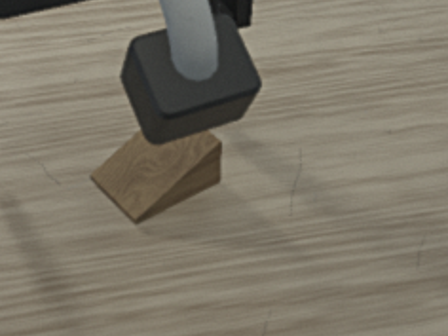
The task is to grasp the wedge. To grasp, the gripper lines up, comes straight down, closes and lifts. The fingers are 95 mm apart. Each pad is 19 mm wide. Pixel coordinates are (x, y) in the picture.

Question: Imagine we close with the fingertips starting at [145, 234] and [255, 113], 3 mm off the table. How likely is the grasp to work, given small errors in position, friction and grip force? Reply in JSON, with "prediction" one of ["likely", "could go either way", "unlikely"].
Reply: {"prediction": "could go either way"}
